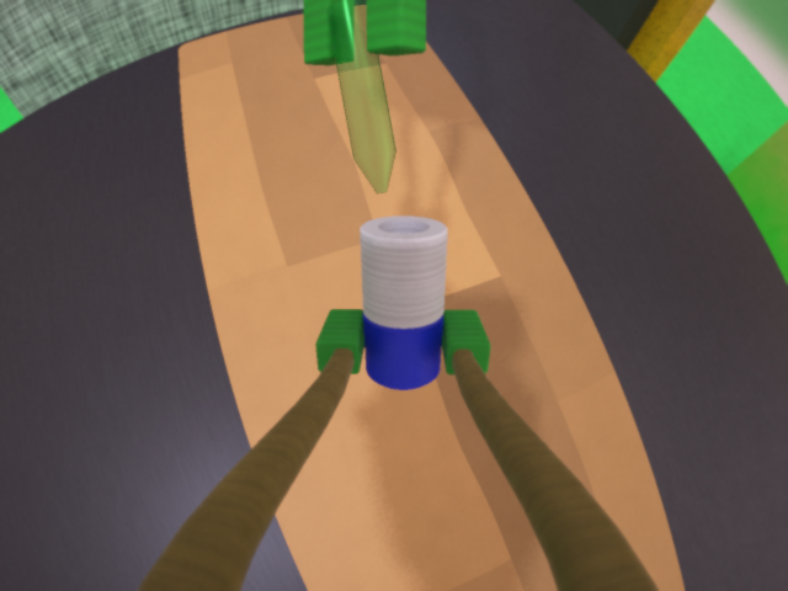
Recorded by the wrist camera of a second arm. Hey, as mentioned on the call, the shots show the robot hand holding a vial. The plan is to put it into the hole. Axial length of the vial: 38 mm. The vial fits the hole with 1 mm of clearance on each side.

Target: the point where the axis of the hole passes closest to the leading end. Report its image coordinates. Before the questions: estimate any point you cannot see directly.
(403, 191)
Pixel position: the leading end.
(381, 192)
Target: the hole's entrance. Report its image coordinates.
(403, 226)
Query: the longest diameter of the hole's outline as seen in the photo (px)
51
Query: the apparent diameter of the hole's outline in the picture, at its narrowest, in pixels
14
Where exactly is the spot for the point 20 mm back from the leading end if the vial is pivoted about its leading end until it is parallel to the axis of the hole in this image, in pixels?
(380, 88)
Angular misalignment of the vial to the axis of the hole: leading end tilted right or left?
Right
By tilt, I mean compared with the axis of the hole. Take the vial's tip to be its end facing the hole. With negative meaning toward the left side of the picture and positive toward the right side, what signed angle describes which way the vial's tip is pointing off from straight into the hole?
+10°
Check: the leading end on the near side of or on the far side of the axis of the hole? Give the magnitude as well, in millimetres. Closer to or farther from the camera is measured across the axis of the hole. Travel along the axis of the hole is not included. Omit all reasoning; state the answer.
1 mm to the near side
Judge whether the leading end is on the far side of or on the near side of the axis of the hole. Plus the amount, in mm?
1 mm to the near side
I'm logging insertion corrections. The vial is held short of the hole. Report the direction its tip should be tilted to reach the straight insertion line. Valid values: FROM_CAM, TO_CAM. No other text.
FROM_CAM
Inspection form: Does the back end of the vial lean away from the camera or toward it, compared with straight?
The back end leans 8° away from the camera.
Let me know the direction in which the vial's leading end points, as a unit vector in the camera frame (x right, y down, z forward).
[0.17, 0.94, 0.29]
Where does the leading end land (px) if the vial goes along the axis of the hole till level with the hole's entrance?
(382, 227)
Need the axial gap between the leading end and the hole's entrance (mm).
7
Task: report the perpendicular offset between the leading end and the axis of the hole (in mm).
4
